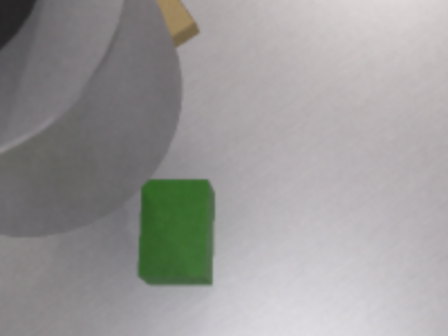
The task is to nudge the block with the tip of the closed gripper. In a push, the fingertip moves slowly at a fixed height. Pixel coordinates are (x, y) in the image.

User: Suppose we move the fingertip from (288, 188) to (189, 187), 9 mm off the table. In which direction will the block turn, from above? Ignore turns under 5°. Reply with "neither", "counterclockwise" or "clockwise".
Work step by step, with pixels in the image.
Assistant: In the image, it goes mostly left.
The center of mass is at (177, 233).
The push's line passes above the center of mass.
Pushing left, above the center of mass, turns it counterclockwise.
Answer: counterclockwise
